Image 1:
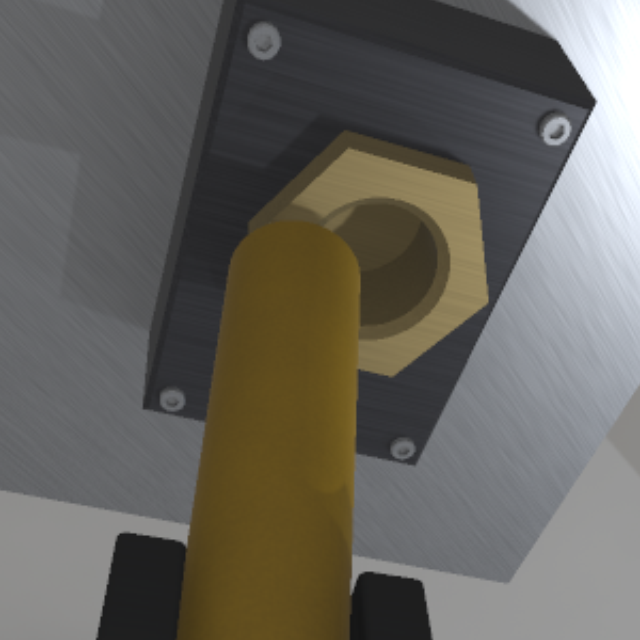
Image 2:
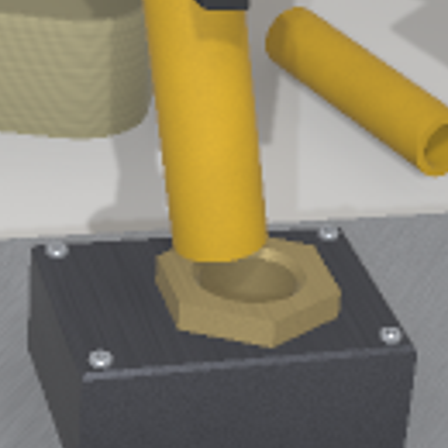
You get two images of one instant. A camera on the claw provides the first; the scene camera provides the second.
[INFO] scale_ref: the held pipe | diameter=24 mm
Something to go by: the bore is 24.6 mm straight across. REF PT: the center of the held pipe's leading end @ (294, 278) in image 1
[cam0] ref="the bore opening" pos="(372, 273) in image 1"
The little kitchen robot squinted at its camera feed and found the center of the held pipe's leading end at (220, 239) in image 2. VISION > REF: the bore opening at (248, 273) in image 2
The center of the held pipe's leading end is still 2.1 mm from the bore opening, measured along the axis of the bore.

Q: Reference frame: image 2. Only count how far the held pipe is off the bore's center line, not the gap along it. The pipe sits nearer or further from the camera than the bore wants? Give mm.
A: Further, 12.3 mm.
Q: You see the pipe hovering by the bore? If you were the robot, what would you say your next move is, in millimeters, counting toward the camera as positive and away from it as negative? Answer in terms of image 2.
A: +12.3 mm
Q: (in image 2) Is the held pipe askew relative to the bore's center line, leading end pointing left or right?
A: Right
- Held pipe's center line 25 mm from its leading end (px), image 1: (285, 373)
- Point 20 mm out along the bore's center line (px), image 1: (384, 333)
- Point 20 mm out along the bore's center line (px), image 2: (255, 203)
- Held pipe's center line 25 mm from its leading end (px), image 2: (210, 150)
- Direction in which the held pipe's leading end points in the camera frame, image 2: [0.02, 0.87, 0.49]
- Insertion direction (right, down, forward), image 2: [-0.15, 0.87, 0.48]
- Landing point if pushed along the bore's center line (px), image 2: (219, 247)
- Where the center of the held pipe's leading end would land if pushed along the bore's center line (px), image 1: (293, 272)
